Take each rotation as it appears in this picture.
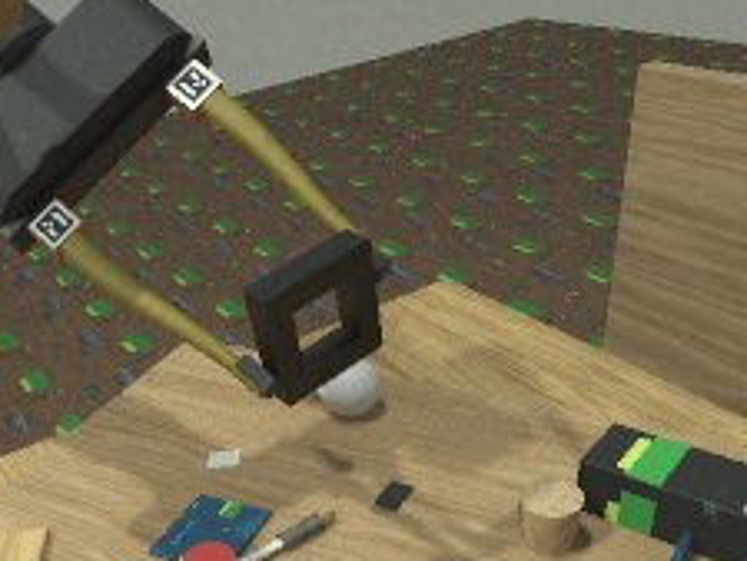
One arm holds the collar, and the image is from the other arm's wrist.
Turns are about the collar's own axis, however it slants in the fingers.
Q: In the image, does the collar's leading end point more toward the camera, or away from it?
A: Toward
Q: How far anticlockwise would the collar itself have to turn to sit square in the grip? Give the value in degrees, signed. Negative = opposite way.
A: 19
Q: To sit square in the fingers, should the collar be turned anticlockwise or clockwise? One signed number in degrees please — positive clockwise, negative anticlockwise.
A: -19
